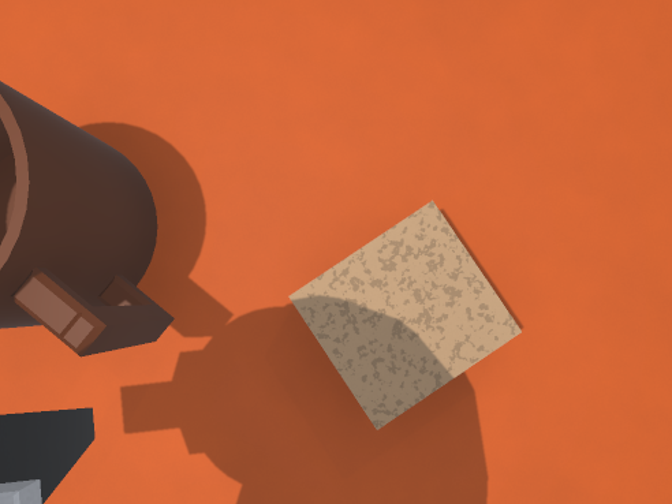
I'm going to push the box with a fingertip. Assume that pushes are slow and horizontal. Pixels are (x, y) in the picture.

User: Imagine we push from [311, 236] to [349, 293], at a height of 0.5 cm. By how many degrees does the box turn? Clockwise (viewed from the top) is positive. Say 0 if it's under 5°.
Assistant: -13
